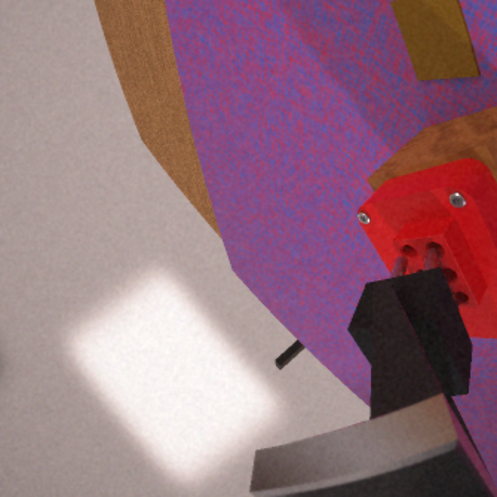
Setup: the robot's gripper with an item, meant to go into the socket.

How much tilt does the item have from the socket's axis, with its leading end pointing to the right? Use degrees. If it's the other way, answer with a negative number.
-15
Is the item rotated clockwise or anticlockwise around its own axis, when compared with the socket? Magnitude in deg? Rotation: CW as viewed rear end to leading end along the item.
5° clockwise
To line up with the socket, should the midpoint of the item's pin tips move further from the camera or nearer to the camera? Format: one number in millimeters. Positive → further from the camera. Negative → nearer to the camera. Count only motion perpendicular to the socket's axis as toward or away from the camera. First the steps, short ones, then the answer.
Leading end at (428,282), socket at (435,275)
Gap along the axis ≈ 3.4 mm
Pushed straight in, it lands at (432,276)
Its miss has a component of 1.4 px further from the camera
Scale that way ≈ 1.63 px/mm
Offset = 1.4 / 1.63 = 0.9 mm
So: -0.9
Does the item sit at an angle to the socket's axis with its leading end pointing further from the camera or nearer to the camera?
further
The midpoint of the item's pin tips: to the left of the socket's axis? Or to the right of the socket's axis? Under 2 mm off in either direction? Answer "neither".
neither
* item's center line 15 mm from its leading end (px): (423,311)
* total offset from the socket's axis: 1.2 mm
